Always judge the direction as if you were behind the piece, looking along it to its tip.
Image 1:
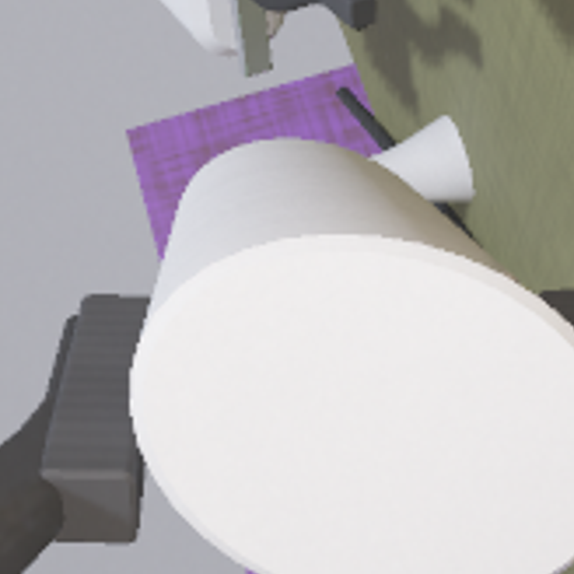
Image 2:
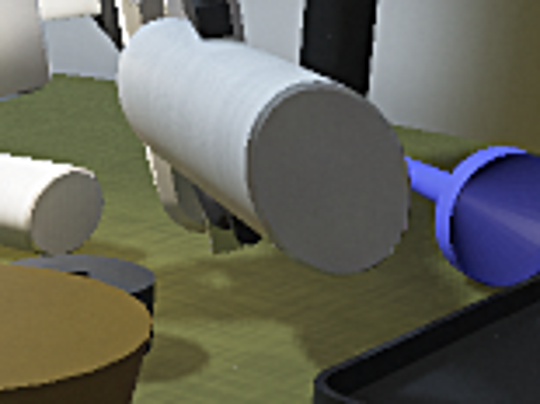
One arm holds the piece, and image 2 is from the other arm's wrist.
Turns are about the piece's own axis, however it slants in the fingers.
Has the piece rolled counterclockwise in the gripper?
No

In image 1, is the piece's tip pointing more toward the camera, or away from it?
Away

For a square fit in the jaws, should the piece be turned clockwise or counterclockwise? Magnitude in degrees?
Counterclockwise, 22 degrees
